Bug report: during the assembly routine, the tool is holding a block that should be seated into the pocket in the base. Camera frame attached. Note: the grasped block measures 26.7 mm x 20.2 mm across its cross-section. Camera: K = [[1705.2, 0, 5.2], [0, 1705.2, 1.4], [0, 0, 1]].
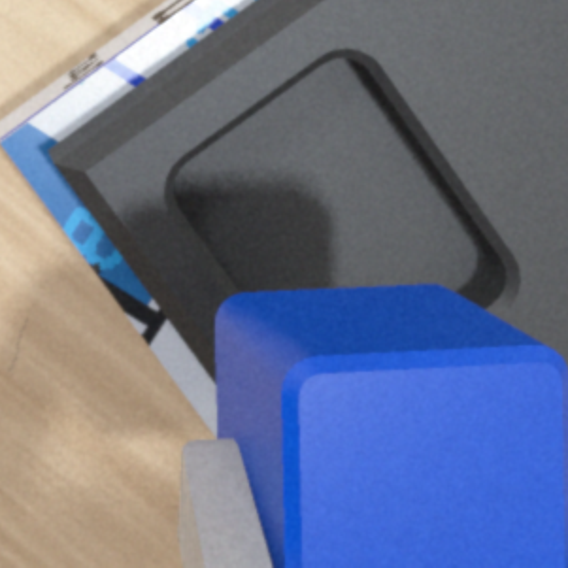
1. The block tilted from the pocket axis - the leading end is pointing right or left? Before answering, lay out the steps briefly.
Leading end at [337, 449]
20 mm back along its center line: [421, 535]
If it were straight, that would be at [409, 552]
The difference has a component of 11.2 px right
At about 14.21 px/mm, that's 11.2 / 14.21 = 0.8 mm
Its back end leans asin(0.8 / 20) = 2° that way, so its leading end points left
=> left
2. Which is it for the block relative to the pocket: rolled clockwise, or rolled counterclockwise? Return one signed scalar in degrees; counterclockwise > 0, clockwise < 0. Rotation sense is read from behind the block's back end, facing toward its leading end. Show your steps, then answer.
Across its leading end, its midline runs from [227, 455] to [447, 443]
Matched to the pocket, that would run from [247, 517] to [427, 381]
So it's rolled about 34° clockwise
=> -34
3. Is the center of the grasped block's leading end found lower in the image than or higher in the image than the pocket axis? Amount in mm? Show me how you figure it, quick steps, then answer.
Leading end at [337, 449], pocket at [343, 236]
Gap along the axis ≈ 20.2 mm
Pushed straight in, it lands at [283, 371]
Its miss has a component of 134.0 px toward the bottom of the picture
Scale that way ≈ 10.57 px/mm
Offset = 134.0 / 10.57 = 12.7 mm
=> lower, 12.7 mm
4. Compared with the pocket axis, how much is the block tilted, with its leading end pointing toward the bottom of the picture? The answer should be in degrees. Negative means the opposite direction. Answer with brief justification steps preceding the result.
Leading end at [337, 449]
20 mm back along its center line: [421, 535]
If it were straight, that would be at [409, 552]
The difference has a component of 16.3 px toward the top of the picture
At about 13.91 px/mm, that's 16.3 / 13.91 = 1.2 mm
Its back end leans asin(1.2 / 20) = 3° that way, so its leading end points toward the bottom of the picture
=> 3
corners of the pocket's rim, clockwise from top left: [161, 184], [353, 45], [523, 287], [334, 423]
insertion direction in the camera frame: [-0.06, -0.10, 0.99]
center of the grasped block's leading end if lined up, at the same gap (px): [407, 295]
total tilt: 4°
